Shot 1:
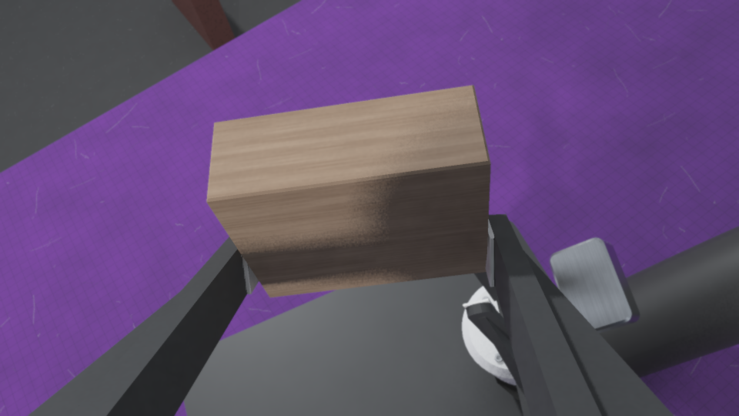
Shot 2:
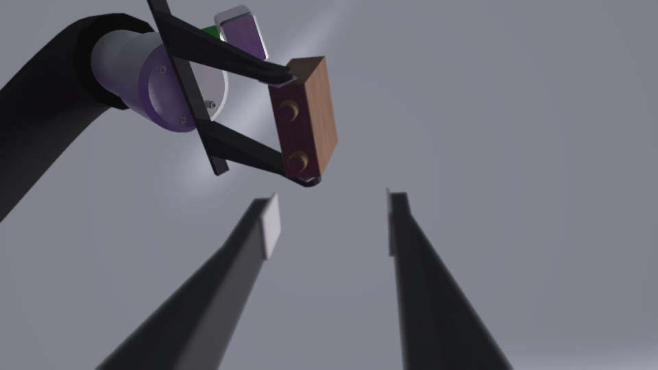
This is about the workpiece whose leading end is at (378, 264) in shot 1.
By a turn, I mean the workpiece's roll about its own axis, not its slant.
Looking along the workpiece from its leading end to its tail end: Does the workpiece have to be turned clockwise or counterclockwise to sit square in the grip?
Counterclockwise

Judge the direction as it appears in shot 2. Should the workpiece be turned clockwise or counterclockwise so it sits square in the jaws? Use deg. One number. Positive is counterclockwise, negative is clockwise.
4.4

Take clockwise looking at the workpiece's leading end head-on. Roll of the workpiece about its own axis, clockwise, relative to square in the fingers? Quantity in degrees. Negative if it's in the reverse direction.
4.4
